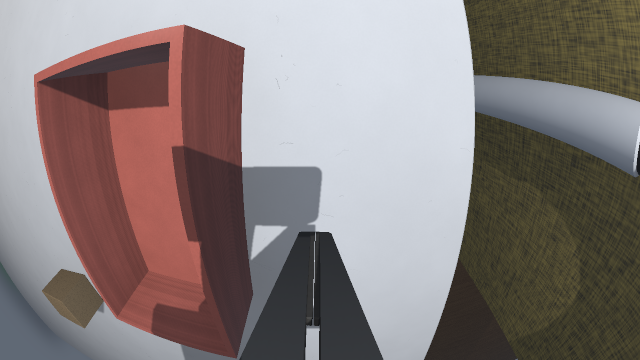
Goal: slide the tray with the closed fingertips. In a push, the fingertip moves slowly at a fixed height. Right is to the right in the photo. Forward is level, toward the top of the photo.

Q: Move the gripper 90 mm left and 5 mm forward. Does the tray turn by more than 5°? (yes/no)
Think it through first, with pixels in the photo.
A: The push goes from (315, 235) to (135, 215).
In the photo, it goes mostly left.
The center of mass is at (153, 208). Projected to the push's height, it's at (145, 216).
The push's line passes through the center of mass.
Pushing left, through the center of mass, slides it with almost no turn.
Answer: no

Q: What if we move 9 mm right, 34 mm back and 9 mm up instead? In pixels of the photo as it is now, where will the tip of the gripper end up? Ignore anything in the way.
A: (335, 304)

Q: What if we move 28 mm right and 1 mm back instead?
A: (381, 235)
